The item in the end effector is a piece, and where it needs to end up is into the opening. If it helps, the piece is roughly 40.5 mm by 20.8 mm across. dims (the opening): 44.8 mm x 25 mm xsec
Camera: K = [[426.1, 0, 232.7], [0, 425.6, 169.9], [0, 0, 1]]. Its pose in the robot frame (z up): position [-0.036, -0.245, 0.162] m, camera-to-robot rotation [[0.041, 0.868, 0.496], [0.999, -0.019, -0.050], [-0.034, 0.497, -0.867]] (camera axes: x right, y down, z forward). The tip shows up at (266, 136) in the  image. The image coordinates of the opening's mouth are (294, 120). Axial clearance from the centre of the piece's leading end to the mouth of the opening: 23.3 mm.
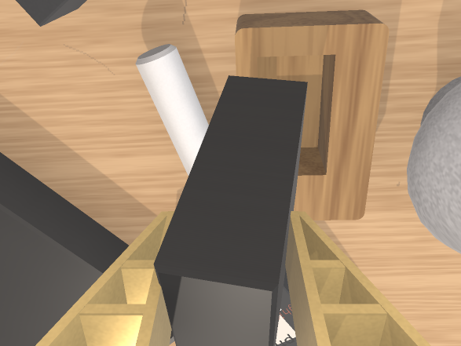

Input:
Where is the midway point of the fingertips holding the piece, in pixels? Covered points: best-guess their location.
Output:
(233, 238)
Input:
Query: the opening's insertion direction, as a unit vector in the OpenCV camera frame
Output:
[0.03, -0.50, 0.87]
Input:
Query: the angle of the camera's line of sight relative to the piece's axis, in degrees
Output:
40 deg
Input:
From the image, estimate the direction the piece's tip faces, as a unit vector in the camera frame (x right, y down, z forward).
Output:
[0.20, -0.68, 0.71]
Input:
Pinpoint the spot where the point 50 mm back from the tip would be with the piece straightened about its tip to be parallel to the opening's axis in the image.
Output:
(274, 247)
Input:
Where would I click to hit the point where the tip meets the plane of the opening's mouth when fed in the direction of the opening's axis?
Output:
(263, 107)
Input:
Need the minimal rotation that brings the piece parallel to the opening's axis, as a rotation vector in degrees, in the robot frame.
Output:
[-10, -13, 0]
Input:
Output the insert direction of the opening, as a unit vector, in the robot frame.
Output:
[0.00, 0.00, -1.00]
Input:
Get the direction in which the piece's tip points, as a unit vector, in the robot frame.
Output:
[-0.23, 0.18, -0.96]
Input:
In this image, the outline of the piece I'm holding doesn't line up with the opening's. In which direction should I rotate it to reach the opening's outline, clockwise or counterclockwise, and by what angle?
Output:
Counterclockwise, 2°.
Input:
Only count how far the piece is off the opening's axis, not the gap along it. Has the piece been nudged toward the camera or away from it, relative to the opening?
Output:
Toward it
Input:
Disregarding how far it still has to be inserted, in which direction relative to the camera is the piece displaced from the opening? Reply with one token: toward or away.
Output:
toward
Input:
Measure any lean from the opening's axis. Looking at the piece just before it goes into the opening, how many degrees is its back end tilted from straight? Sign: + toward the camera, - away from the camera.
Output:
-12°
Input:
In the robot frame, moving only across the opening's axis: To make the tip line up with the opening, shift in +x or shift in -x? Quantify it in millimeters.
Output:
+x, 5 mm
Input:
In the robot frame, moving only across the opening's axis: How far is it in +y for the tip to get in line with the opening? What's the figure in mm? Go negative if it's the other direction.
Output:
10
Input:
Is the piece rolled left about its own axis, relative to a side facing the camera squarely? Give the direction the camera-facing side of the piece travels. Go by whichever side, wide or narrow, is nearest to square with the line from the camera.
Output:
yes
